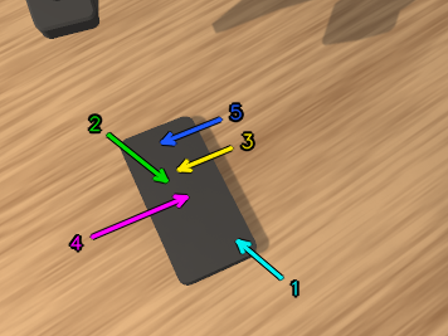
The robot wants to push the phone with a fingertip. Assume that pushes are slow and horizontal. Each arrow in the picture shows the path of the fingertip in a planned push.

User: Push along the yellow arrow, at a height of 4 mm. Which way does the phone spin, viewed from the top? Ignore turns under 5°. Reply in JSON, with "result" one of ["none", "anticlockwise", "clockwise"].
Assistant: {"result": "anticlockwise"}
